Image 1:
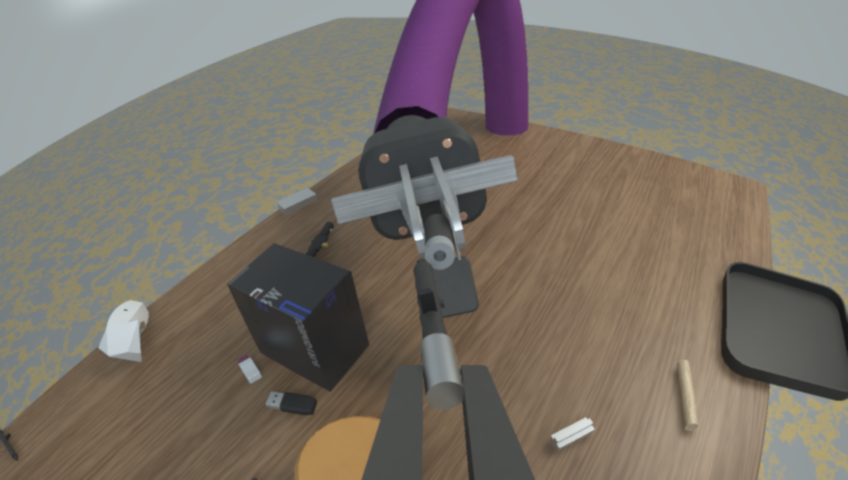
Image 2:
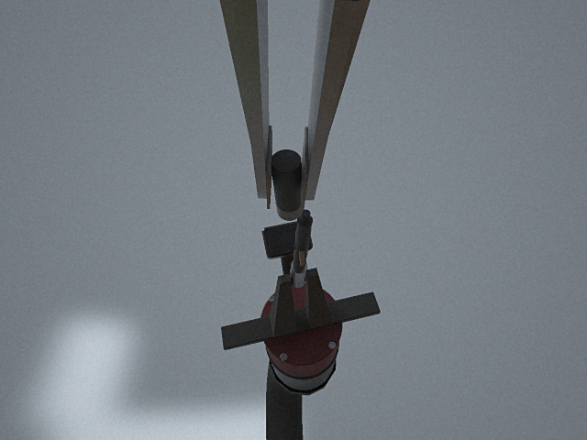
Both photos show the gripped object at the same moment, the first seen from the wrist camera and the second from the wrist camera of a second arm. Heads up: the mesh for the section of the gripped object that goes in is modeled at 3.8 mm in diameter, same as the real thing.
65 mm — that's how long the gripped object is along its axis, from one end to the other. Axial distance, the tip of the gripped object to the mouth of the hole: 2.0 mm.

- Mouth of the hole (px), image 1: (439, 256)
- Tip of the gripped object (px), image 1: (421, 263)
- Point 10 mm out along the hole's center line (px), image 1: (440, 269)
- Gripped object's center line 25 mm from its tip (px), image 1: (428, 301)
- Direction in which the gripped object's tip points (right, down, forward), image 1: [-0.07, -0.40, 0.91]
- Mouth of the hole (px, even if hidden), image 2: (289, 209)
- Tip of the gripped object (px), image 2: (305, 212)
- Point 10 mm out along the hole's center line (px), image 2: (290, 223)
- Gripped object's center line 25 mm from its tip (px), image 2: (302, 244)
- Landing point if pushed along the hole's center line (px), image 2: (305, 210)
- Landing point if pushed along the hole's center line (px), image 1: (421, 260)
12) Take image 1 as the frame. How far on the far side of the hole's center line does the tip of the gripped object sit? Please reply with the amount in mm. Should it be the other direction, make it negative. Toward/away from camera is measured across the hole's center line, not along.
1.4
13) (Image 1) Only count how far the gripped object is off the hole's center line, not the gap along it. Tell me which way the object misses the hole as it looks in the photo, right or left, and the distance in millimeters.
Left, 6.2 millimeters
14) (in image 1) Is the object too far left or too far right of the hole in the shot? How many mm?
Left, 6.2 mm
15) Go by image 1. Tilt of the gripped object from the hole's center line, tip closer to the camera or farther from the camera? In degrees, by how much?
1° closer
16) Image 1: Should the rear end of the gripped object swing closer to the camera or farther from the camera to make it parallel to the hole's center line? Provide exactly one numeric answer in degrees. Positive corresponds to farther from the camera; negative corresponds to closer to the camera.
-1
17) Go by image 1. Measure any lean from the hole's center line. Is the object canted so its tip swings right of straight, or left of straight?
Left
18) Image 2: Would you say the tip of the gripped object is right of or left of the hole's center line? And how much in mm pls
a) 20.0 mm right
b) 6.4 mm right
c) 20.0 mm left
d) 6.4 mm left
b
